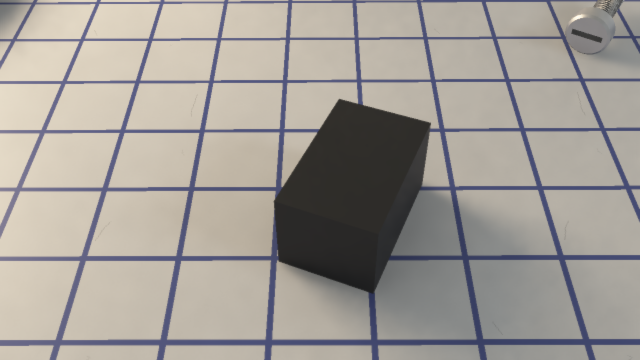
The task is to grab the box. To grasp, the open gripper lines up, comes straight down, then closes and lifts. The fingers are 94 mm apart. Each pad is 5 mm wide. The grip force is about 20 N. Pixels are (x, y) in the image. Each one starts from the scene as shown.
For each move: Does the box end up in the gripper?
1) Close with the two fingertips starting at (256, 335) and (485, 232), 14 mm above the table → No.
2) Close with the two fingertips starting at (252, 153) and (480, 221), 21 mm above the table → Yes.
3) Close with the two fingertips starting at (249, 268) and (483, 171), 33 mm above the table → No.
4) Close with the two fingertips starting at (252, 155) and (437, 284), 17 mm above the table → Yes.
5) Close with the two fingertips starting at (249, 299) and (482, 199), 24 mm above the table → No.
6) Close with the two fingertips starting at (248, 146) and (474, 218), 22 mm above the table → Yes.
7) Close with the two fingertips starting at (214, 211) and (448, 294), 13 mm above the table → Yes.
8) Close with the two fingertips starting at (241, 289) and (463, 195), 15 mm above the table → No.
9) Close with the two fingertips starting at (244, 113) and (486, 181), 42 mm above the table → No.
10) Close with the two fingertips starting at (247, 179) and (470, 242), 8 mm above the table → Yes.
